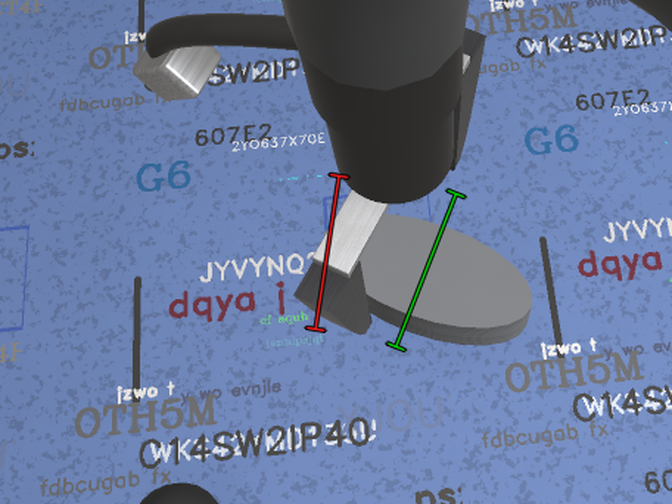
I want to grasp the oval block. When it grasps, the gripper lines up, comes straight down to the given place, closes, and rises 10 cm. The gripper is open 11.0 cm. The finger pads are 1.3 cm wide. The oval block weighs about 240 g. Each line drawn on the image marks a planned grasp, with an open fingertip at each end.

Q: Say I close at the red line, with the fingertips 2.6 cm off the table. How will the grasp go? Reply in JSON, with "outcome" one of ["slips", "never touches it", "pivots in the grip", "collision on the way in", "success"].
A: {"outcome": "slips"}
